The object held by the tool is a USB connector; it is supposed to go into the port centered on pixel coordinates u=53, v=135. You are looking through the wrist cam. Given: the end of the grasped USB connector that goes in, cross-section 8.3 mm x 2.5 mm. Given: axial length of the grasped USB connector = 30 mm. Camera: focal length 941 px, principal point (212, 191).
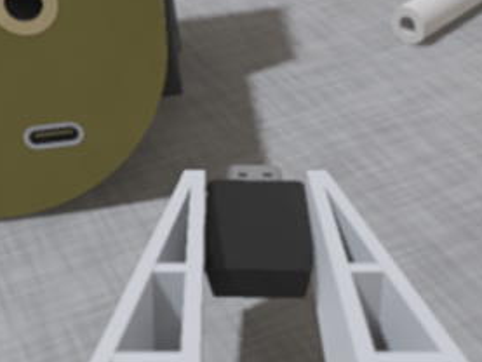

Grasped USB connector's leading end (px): (254, 172)
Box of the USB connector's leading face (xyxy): [227, 164, 281, 179]
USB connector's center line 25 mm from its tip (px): (258, 262)
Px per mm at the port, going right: 5.8
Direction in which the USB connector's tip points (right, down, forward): [0.02, -0.48, 0.88]
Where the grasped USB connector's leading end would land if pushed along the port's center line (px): (239, 95)
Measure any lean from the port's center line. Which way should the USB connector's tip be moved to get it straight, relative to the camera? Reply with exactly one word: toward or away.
toward
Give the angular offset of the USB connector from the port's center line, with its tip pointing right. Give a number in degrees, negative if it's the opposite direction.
5.1
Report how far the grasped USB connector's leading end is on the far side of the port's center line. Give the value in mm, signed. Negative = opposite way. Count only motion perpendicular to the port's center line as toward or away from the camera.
-7
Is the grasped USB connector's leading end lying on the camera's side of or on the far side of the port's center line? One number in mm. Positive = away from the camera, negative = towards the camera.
-7
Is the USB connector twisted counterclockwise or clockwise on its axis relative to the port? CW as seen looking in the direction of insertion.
Clockwise
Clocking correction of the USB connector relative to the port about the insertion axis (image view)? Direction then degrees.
CCW 6.0 deg
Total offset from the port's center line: 33 mm
